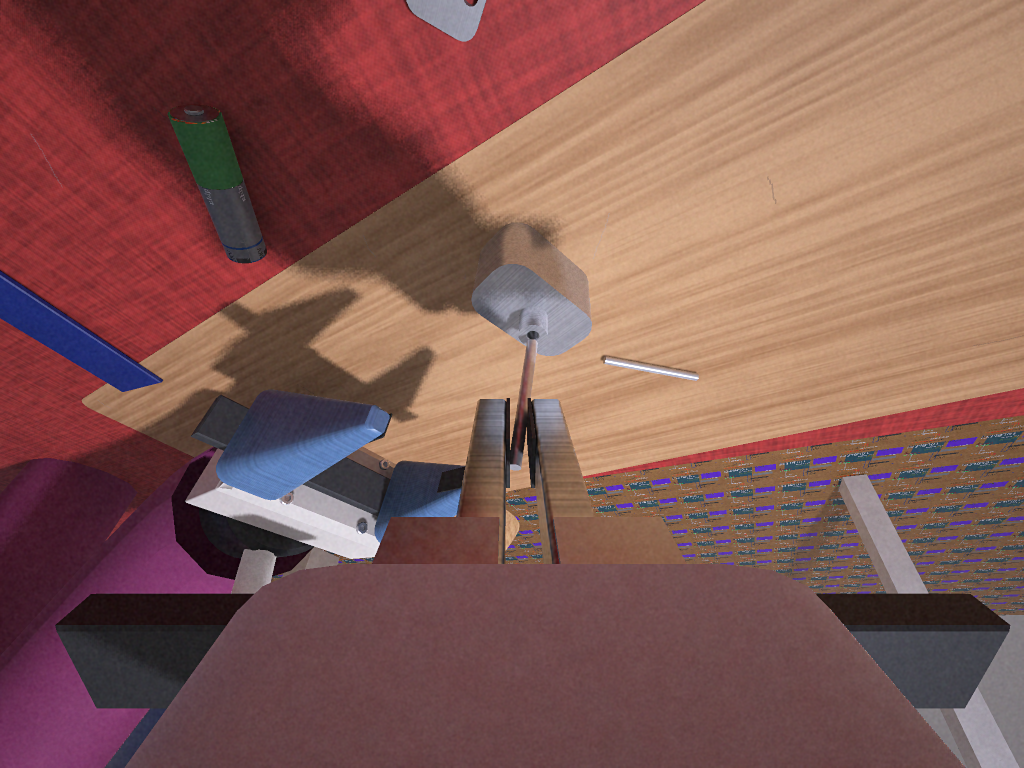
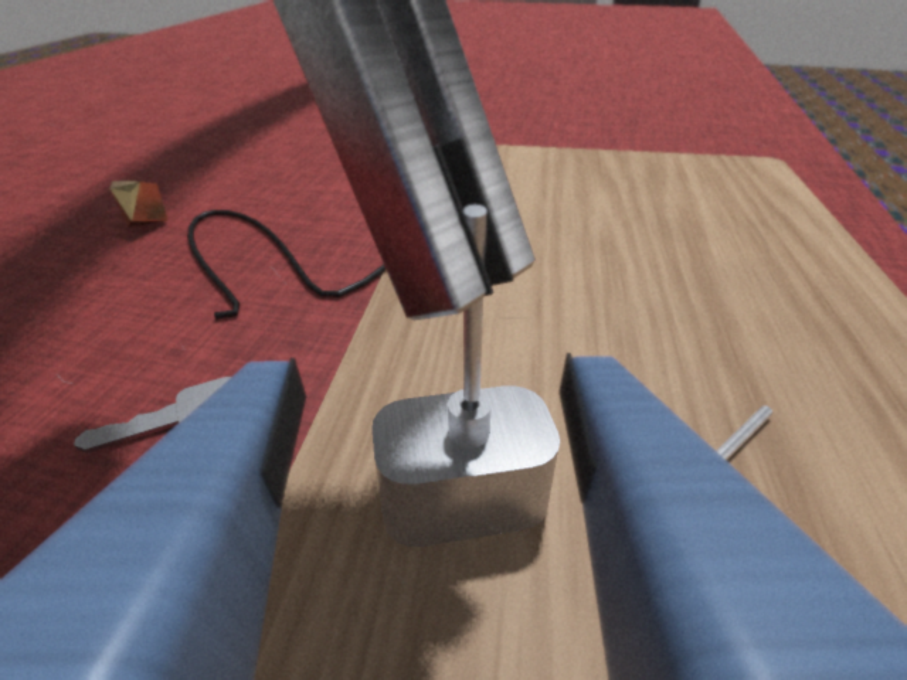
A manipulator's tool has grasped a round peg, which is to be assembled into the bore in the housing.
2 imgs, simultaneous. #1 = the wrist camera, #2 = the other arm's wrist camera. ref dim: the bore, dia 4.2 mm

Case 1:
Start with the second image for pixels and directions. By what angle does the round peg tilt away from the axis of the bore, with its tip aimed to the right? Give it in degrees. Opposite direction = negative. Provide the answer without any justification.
0
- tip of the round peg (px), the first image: (532, 343)
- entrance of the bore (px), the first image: (532, 335)
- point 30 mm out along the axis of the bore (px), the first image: (529, 401)
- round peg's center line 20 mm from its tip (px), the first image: (525, 387)
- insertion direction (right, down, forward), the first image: [0.07, -0.78, 0.63]
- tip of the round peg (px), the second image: (471, 395)
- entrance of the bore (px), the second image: (469, 403)
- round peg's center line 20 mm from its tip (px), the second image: (472, 333)
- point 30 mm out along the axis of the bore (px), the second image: (471, 301)
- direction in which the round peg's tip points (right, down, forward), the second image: [0.01, 0.72, 0.69]
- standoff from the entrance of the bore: 0.32 cm
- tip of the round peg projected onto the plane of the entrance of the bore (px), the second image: (471, 405)
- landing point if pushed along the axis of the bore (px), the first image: (532, 336)

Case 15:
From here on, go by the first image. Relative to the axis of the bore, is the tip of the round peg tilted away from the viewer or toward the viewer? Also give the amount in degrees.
3 degrees toward
